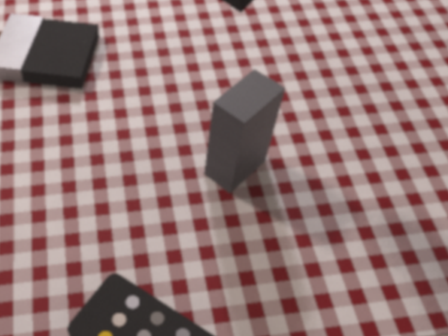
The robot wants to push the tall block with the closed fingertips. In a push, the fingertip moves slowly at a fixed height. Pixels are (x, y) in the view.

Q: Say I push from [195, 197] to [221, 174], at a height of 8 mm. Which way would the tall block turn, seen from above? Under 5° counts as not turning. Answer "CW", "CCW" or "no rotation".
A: no rotation
